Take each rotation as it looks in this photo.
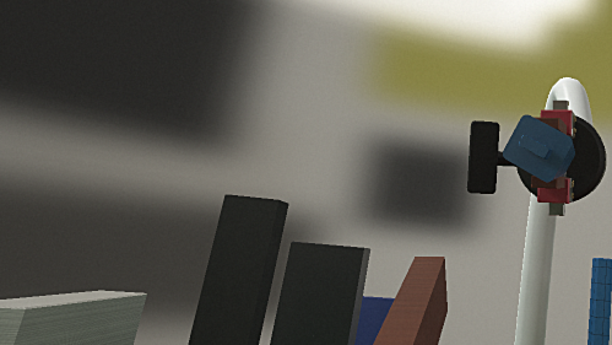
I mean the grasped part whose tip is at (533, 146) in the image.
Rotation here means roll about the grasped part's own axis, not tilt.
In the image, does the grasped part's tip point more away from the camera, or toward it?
toward

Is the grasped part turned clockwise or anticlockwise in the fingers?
clockwise

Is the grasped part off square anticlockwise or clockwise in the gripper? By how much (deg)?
clockwise, 26.7°
